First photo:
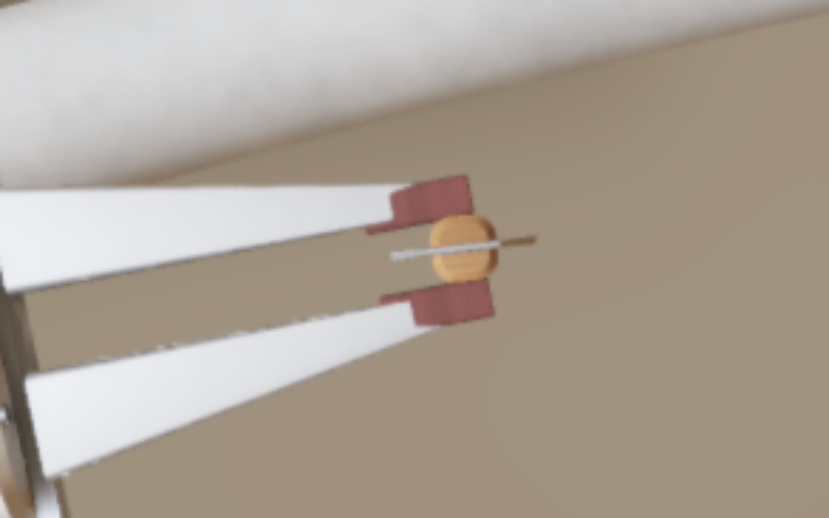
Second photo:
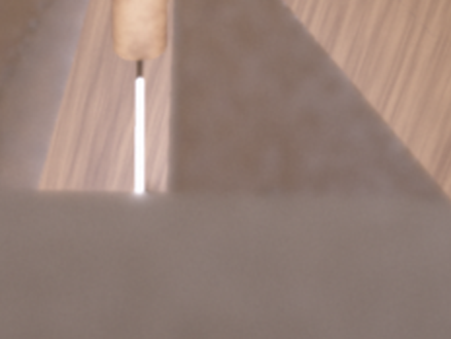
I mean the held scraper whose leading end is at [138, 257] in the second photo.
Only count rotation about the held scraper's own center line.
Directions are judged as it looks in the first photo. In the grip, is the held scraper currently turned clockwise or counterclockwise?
clockwise
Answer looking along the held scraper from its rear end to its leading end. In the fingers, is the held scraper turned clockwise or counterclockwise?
counterclockwise
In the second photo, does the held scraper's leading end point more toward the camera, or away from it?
away
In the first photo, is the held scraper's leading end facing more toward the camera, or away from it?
toward
